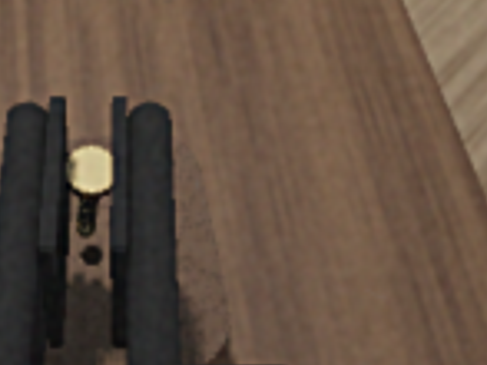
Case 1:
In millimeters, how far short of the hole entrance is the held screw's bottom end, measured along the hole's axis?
10.4 mm
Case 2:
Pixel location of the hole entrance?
(92, 254)
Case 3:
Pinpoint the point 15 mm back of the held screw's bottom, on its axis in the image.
(91, 174)
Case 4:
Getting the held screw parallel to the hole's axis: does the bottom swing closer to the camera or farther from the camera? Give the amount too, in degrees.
Closer, 1.0°
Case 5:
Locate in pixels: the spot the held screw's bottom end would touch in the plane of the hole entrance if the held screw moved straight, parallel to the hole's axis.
(87, 263)
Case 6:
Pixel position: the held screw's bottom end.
(85, 229)
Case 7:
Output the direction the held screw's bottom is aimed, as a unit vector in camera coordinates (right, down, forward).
[-0.08, 0.70, 0.71]
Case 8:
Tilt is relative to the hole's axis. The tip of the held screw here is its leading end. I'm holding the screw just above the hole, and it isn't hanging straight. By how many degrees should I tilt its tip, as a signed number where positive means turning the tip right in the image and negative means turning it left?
4.7°
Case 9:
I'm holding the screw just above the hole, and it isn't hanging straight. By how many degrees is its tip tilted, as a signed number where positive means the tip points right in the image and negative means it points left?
-4.7°
